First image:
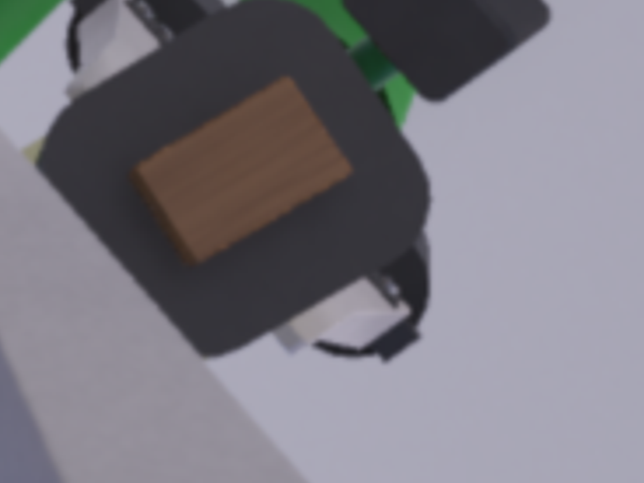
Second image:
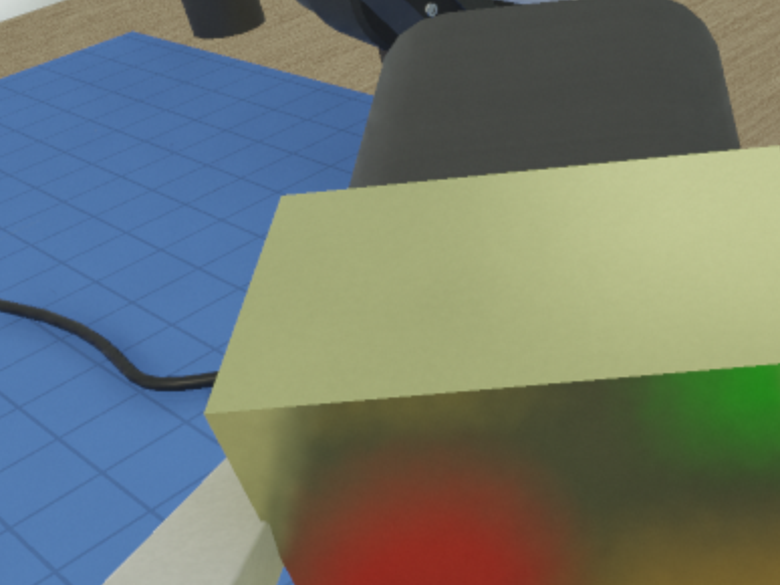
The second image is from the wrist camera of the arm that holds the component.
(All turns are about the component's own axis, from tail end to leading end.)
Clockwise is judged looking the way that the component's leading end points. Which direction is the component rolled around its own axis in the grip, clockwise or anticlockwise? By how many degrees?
8 degrees anticlockwise

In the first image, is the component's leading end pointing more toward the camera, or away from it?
toward

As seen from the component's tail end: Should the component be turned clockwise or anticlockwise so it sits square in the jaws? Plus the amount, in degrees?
8 degrees clockwise

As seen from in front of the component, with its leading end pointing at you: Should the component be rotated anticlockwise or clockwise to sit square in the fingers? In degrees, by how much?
8 degrees anticlockwise
